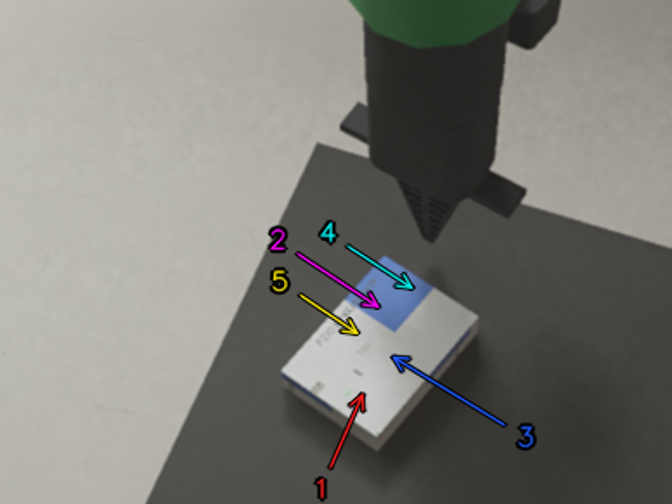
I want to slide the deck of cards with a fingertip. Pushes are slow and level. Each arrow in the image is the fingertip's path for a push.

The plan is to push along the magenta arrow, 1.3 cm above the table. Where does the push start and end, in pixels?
From (297, 253) to (377, 306)

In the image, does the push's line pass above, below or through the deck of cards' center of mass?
Above it

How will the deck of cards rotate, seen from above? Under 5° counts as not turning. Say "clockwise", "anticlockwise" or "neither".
clockwise
